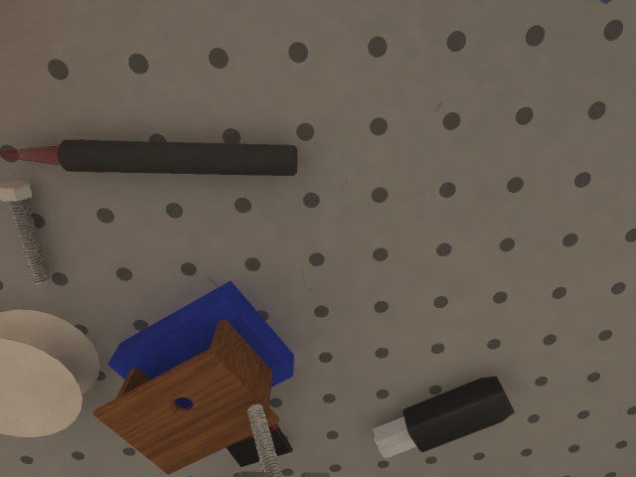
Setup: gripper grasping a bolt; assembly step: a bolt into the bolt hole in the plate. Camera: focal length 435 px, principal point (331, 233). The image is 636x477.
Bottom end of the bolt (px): (255, 409)
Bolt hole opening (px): (182, 406)
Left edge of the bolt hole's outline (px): (173, 405)
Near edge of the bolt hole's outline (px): (183, 400)
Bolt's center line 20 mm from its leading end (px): (270, 466)
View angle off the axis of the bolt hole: 50 degrees
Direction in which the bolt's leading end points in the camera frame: [-0.35, -0.46, 0.81]

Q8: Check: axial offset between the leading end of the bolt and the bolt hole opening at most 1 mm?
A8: Yes
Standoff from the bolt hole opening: 0.9 mm
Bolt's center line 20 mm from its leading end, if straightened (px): (246, 468)
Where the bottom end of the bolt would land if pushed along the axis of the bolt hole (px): (255, 407)
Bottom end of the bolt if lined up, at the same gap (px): (182, 409)

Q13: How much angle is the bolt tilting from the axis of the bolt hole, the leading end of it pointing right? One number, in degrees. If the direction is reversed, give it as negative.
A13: -18

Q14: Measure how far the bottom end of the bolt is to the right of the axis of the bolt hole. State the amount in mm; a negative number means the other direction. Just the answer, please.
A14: 21.9

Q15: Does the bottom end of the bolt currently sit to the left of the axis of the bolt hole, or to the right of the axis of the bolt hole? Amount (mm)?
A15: Right, 21.9 mm
